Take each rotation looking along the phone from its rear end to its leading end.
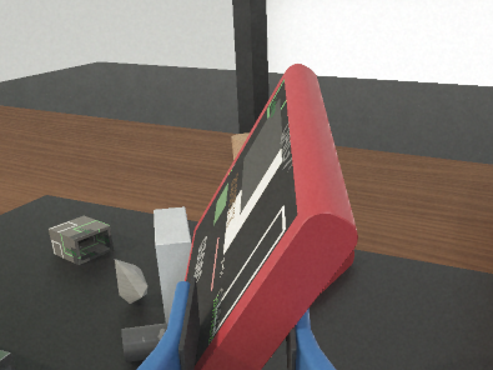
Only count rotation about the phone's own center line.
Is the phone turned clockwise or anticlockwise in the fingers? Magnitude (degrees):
30 deg clockwise
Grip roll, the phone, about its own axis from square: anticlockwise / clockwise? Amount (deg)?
30 deg clockwise
